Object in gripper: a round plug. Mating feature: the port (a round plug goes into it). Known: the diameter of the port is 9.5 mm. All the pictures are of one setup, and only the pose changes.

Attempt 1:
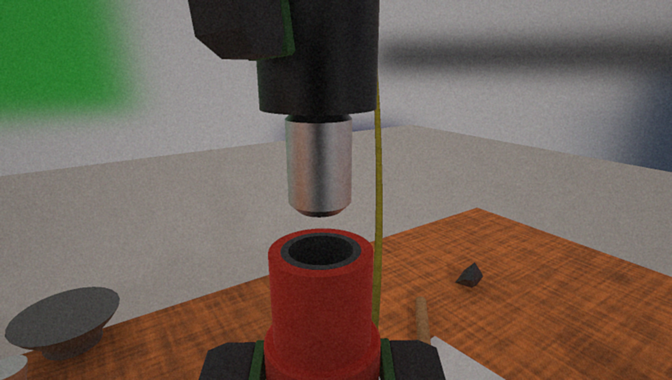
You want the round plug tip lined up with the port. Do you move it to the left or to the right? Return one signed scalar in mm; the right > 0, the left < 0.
0.0
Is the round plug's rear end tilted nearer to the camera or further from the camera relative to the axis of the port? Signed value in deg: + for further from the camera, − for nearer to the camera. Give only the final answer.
0.0
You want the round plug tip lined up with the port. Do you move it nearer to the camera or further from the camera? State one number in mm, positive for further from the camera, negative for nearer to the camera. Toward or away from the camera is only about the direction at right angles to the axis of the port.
0.0

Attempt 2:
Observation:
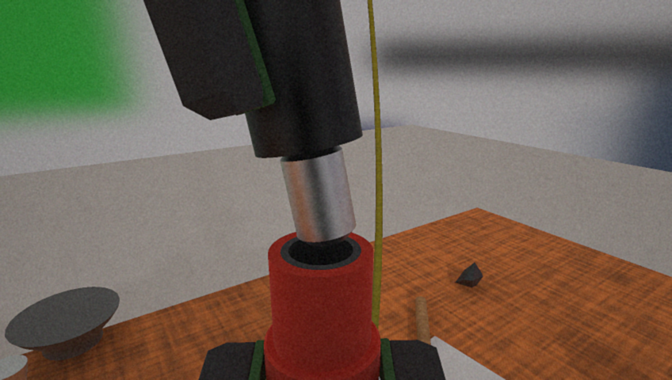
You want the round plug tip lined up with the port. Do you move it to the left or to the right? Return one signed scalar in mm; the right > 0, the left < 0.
-1.1
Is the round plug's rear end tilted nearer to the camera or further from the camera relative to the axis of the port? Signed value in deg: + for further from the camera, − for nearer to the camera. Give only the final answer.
3.7
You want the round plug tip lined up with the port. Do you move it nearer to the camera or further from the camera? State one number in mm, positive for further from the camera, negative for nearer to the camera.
-1.0

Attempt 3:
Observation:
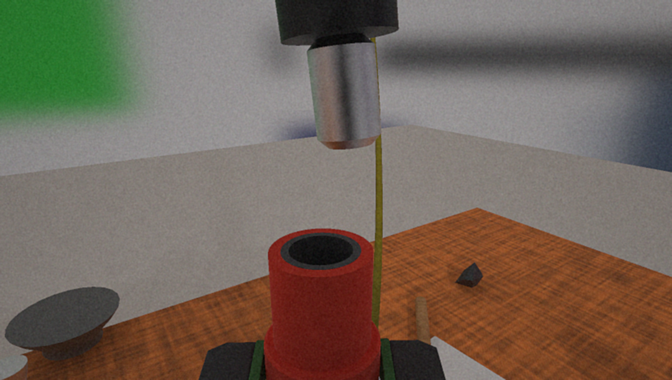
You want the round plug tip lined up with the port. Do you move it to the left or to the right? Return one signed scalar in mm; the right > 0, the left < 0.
-4.2
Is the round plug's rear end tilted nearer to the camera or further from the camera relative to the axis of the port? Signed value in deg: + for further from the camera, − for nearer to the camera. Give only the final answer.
2.4
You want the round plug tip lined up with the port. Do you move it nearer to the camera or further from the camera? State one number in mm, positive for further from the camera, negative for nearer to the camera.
-1.6

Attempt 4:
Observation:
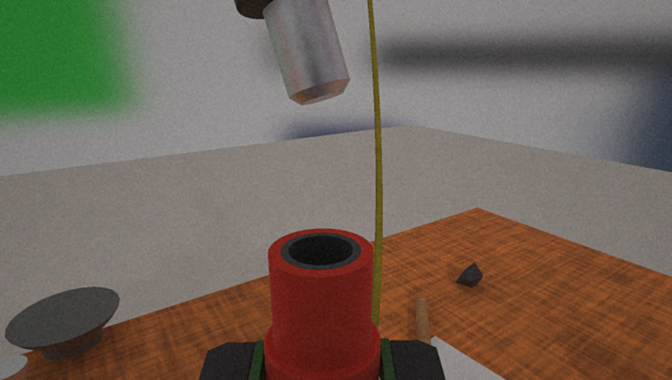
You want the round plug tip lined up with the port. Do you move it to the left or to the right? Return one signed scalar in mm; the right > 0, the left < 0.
-0.5
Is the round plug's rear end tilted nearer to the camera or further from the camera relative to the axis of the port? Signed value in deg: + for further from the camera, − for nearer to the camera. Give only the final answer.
10.9
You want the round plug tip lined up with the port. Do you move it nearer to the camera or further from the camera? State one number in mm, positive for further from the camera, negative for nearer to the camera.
-3.6

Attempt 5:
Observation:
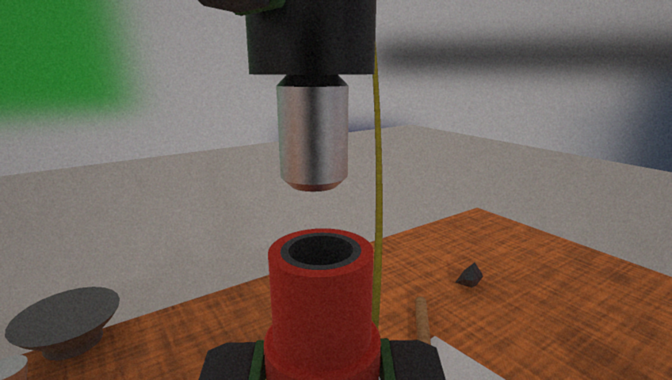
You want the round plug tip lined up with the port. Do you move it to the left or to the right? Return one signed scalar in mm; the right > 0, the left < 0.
0.7
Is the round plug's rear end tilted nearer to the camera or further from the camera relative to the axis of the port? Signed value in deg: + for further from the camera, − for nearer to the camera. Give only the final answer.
0.6
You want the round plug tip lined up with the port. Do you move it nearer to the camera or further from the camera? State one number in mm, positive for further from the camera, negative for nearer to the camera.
2.1

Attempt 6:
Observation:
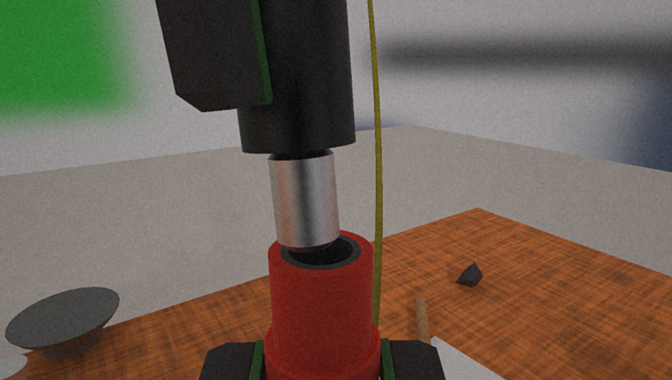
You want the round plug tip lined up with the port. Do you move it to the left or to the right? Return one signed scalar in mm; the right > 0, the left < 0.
1.6
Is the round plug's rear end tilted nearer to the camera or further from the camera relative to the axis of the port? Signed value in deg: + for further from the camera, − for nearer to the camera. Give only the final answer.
5.6
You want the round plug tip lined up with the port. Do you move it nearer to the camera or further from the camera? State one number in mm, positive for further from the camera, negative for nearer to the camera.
1.4

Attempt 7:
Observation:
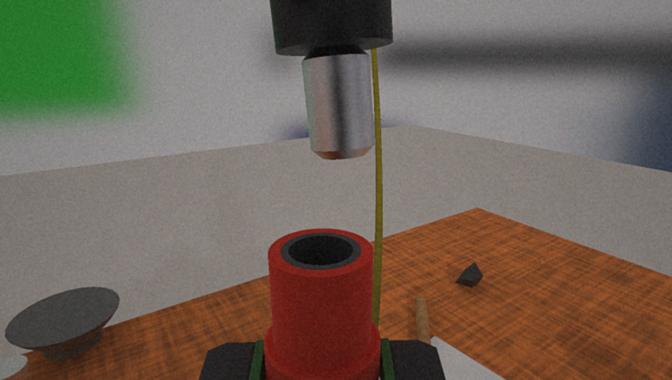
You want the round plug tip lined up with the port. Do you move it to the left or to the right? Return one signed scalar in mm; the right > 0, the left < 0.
-3.3
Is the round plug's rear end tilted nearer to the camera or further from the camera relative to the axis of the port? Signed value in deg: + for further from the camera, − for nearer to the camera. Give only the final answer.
4.3
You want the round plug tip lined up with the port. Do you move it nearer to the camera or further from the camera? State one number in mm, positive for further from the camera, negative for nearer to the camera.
-1.0

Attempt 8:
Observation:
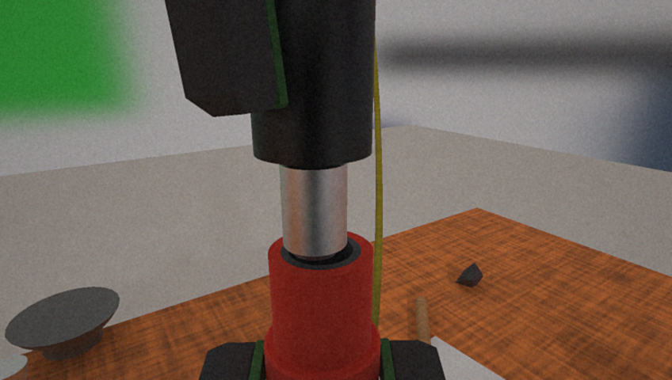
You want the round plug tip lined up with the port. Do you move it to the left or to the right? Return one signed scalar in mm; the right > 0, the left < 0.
0.8
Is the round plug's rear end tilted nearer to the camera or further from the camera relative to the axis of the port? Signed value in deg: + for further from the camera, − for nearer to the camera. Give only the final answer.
0.0
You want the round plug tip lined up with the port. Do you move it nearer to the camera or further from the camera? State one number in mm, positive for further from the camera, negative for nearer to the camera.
2.3
